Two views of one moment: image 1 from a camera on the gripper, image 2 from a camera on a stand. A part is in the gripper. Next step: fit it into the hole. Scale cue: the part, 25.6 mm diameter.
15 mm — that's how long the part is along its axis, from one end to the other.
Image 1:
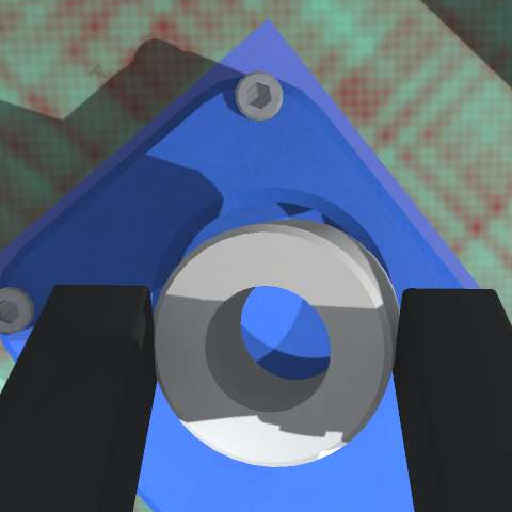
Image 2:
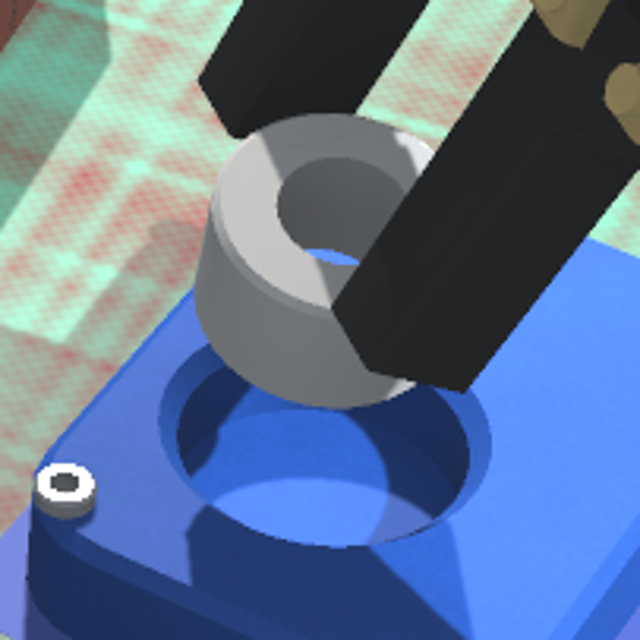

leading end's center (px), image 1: (294, 326)
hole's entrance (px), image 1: (273, 309)
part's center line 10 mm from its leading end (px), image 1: (276, 341)
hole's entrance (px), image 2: (324, 429)
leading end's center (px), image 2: (322, 302)
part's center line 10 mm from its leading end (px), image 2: (337, 240)
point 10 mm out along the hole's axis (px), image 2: (333, 354)
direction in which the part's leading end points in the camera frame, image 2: [-0.08, 0.65, 0.76]
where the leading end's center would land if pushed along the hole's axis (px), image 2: (309, 413)
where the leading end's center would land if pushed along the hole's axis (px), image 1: (292, 305)
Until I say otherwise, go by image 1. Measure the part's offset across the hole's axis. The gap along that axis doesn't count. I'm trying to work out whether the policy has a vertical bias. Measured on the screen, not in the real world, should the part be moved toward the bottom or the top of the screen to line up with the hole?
Bottom
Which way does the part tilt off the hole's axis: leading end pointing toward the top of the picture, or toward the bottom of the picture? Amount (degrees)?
down, 1 degree
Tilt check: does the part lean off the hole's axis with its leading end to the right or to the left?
right
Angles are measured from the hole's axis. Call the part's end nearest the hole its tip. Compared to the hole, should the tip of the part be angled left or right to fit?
Left.
